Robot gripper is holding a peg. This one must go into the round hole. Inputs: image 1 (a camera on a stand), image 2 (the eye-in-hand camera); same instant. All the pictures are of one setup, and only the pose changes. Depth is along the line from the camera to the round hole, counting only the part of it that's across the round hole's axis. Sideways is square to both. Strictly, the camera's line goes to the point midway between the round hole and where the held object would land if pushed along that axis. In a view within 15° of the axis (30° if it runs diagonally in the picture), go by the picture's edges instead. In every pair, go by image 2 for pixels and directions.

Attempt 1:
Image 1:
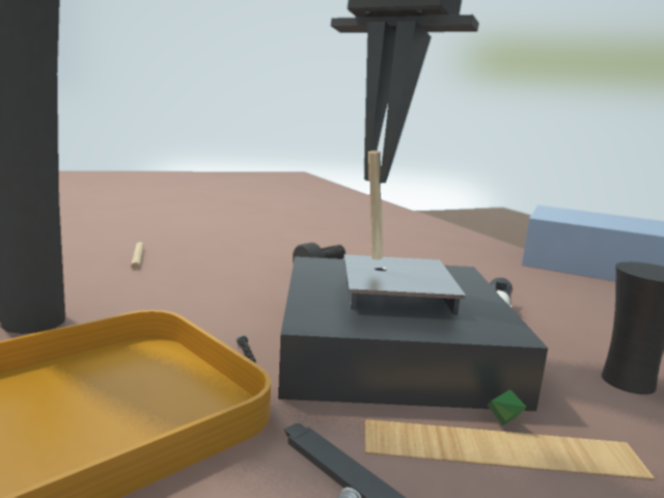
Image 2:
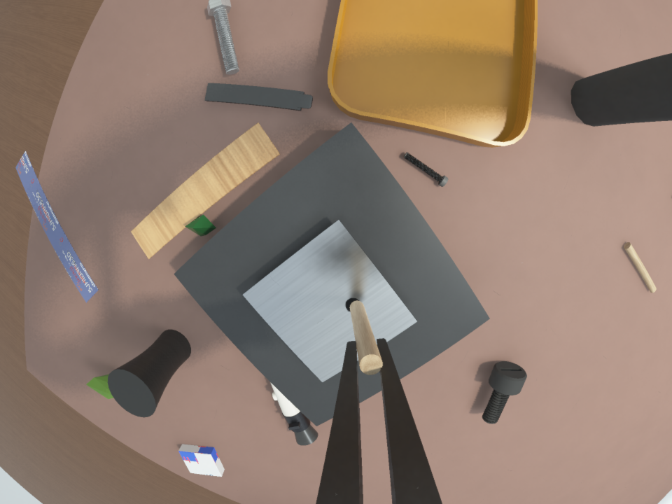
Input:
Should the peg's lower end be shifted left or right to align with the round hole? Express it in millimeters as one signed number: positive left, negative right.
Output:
2.1

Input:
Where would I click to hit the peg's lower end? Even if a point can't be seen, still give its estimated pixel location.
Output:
(357, 307)

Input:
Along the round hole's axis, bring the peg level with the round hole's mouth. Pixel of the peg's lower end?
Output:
(356, 302)

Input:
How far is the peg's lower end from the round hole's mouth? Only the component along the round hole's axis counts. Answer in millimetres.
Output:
8.1 mm

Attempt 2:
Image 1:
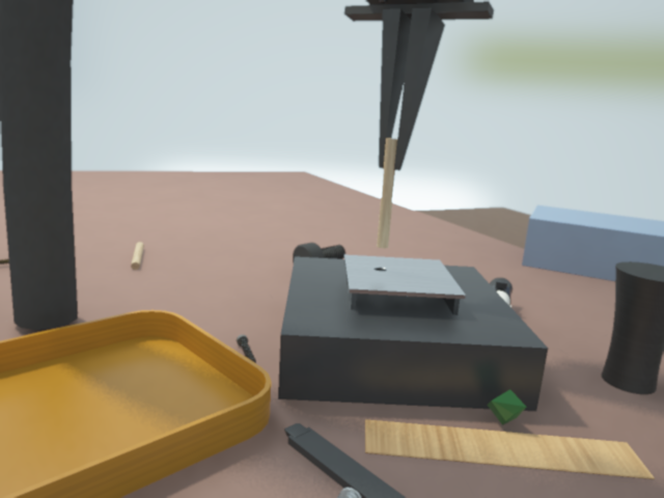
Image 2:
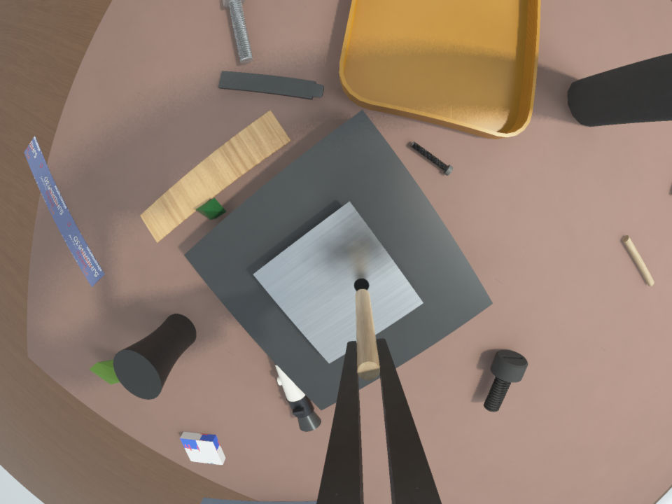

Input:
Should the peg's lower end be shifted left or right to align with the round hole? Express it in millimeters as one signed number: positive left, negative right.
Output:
0.0

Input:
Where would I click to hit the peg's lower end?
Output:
(362, 295)

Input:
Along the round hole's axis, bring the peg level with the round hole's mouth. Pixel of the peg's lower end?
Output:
(361, 285)

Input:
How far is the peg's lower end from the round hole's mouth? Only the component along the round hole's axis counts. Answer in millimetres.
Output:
15.9 mm

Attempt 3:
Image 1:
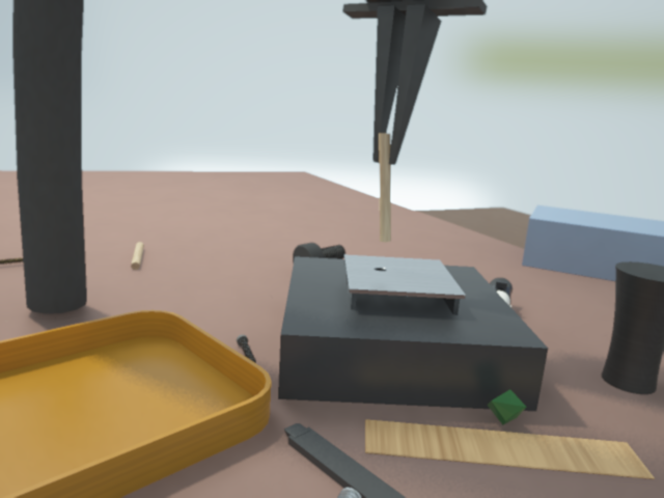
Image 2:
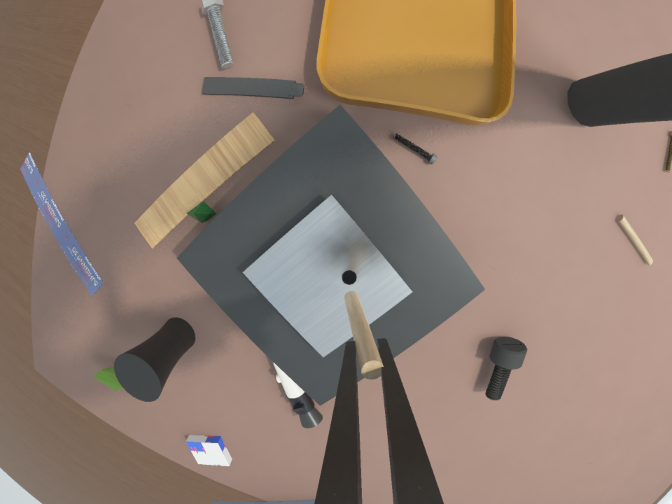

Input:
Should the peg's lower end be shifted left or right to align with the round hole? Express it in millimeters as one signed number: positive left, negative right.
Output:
1.2

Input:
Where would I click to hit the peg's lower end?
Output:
(351, 297)

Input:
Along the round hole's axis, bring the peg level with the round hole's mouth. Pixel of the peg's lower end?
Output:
(351, 285)

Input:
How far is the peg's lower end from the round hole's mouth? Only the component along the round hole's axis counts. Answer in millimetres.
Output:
18.9 mm

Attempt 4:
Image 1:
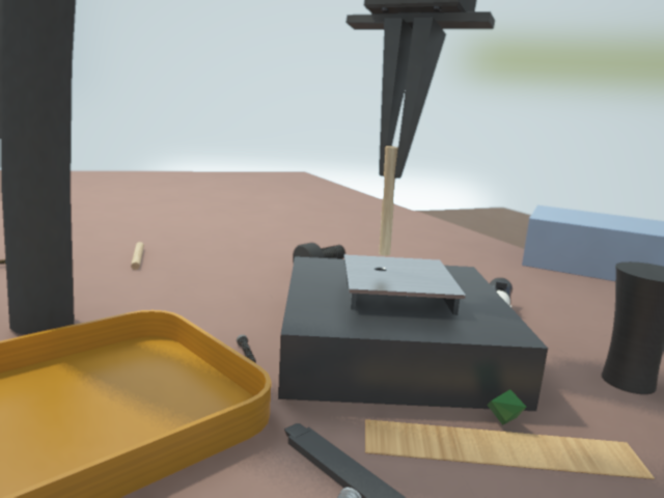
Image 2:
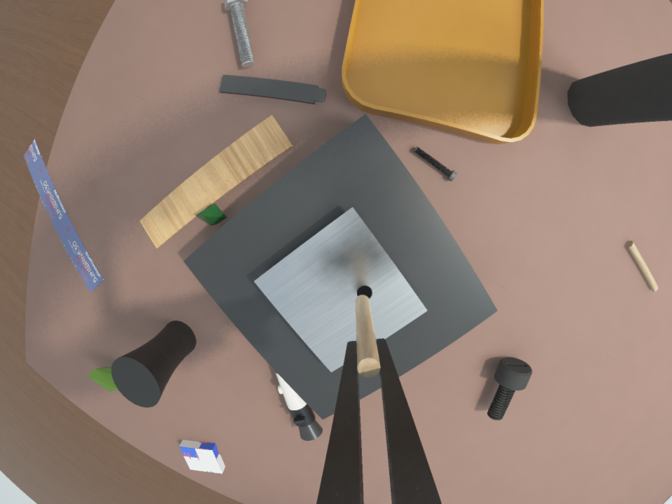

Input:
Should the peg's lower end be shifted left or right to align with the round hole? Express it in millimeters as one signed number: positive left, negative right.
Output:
-1.7

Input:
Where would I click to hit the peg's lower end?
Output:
(362, 301)

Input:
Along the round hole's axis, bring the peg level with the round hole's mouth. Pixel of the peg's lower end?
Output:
(361, 294)

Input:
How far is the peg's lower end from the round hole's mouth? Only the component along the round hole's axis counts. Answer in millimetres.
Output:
11.0 mm

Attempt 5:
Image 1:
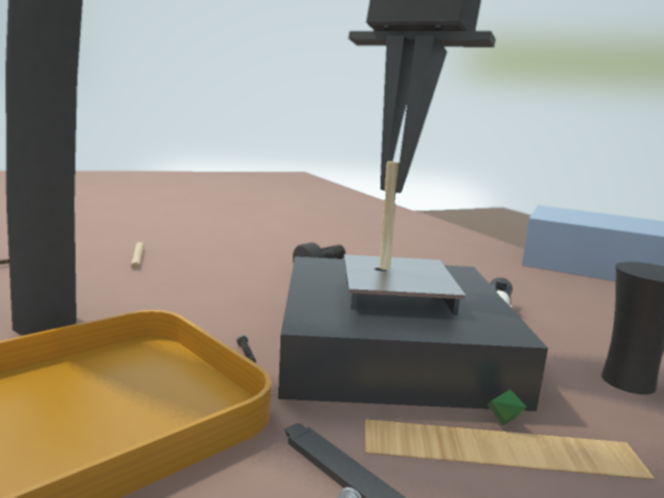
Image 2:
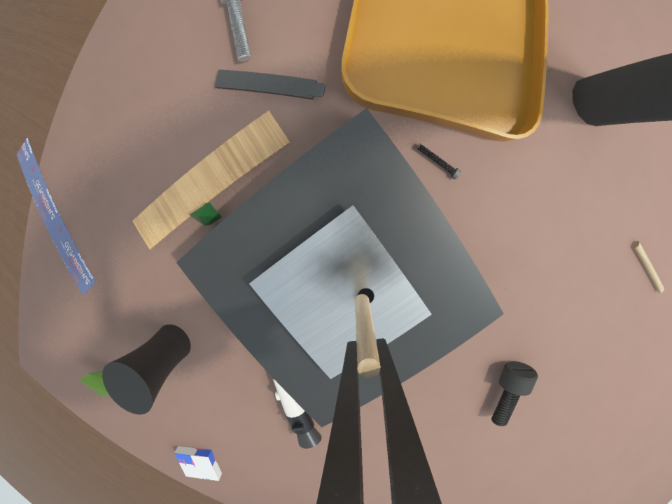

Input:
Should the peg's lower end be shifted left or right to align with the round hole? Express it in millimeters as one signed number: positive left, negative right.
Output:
-2.4

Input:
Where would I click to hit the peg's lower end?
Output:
(361, 301)

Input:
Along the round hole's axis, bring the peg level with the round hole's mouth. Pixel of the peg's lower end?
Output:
(361, 300)

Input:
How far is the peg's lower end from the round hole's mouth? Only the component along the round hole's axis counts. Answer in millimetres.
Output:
1.2 mm

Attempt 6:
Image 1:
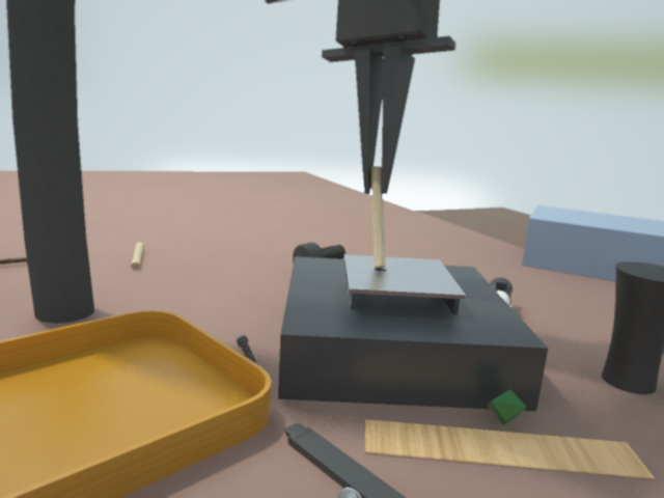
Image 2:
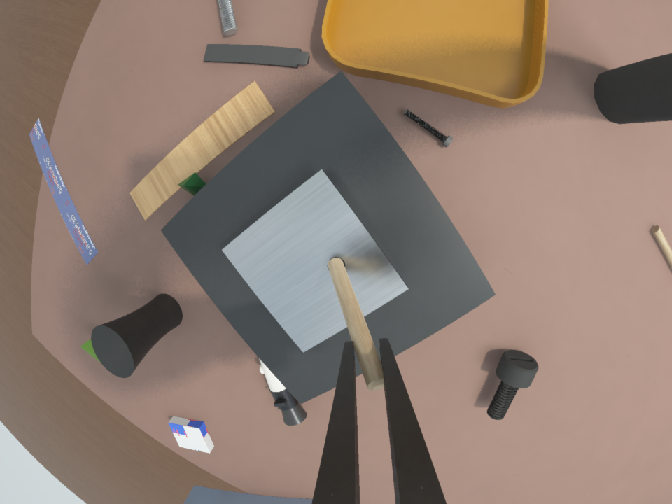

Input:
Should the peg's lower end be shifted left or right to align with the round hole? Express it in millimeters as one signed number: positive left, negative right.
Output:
-1.0

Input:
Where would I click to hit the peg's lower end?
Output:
(335, 264)

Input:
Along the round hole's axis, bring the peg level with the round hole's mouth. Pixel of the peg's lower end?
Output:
(335, 262)

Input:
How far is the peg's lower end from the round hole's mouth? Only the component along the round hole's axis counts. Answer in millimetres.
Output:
2.1 mm
